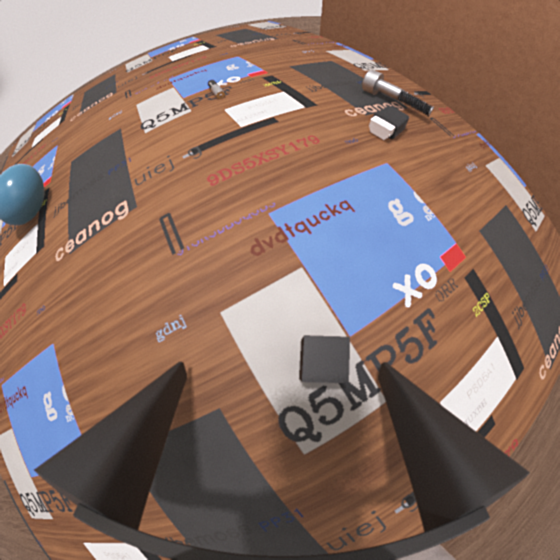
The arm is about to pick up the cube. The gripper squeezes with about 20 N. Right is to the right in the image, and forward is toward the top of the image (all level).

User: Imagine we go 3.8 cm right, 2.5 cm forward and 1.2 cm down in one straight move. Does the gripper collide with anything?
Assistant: Yes
